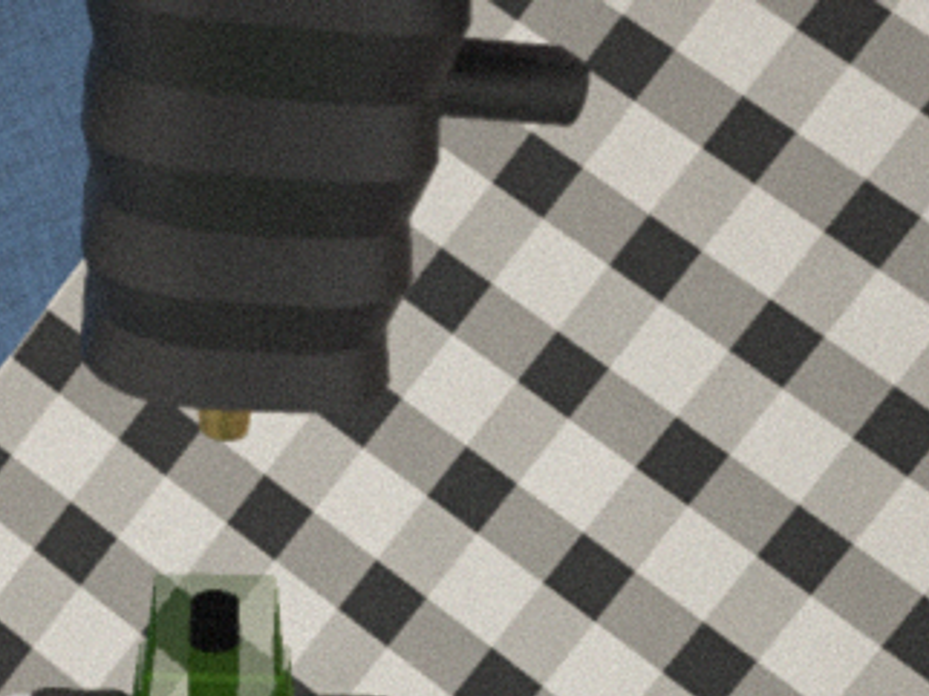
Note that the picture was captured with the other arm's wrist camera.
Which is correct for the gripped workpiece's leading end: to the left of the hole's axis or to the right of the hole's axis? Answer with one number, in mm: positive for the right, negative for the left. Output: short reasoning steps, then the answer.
Leading end at [220, 408], hole at [214, 619]
Gap along the axis ≈ 14.4 mm
Pushed straight in, it lands at [215, 596]
Its miss has a component of 0.3 px to the right
Scale that way ≈ 13.44 px/mm
Offset = 0.3 / 13.44 = 0.0 mm
=> 0.0
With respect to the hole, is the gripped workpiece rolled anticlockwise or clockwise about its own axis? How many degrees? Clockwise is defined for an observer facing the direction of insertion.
anticlockwise, 6°
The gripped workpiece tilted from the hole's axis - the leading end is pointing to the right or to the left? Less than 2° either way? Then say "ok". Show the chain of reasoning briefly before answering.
Leading end at [220, 408]
20 mm back along its center line: [255, 71]
If it were straight, that would be at [228, 61]
The difference has a component of 26.8 px to the right
At about 17.91 px/mm, that's 26.8 / 17.91 = 1.5 mm
Its rear end leans asin(1.5 / 20) = 4° that way, so its leading end points to the left
=> left
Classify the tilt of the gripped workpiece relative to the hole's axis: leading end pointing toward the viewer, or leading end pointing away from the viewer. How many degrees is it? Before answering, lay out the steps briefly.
If it were straight, the gripped workpiece would be seen about 73° from end-on
It's seen about 63° from end-on
Its rear end leans 73 - 63 = 10° toward the viewer, so its leading end points away from the viewer
=> away, 10°
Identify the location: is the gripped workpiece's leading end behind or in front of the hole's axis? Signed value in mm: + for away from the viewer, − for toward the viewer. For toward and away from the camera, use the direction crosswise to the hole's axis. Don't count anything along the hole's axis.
3.6
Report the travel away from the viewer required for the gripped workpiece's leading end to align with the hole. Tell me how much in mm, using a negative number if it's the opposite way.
-3.6
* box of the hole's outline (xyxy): [188, 589, 240, 653]
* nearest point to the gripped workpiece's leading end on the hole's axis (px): [219, 425]
